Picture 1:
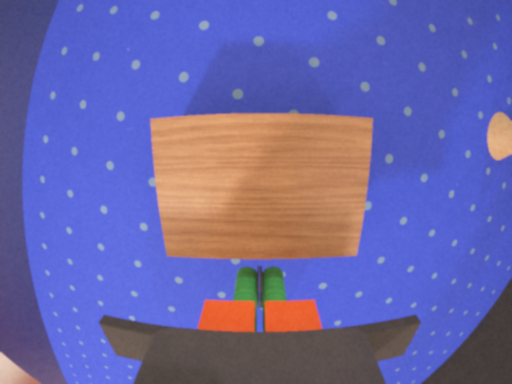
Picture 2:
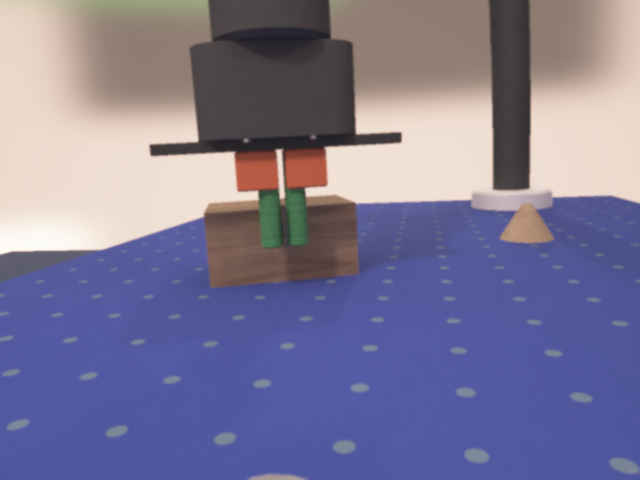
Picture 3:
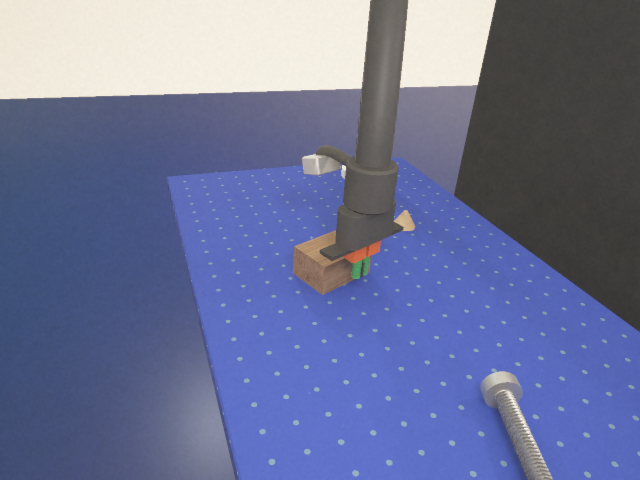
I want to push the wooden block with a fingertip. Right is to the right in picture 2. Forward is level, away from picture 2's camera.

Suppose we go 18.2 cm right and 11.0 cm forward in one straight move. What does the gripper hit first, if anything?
The wooden block
